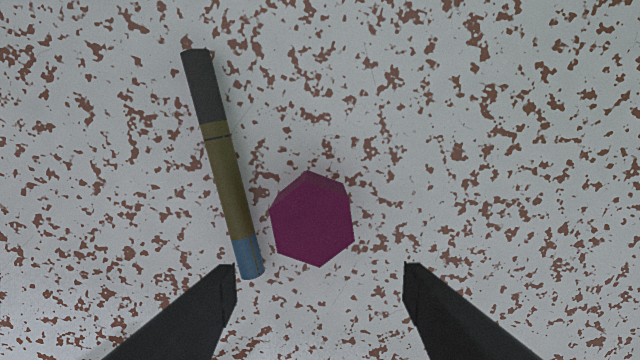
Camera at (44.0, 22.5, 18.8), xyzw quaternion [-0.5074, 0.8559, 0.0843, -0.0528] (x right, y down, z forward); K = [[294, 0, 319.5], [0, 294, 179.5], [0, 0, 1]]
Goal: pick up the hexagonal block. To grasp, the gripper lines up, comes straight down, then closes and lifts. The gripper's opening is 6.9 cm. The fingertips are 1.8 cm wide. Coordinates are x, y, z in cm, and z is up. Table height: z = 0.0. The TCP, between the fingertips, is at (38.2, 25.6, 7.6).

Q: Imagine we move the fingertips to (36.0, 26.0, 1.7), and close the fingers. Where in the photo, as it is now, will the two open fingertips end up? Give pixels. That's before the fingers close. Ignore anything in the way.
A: (275, 262) and (386, 261)

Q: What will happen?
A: A finger catches its edge, and pushes it aside.
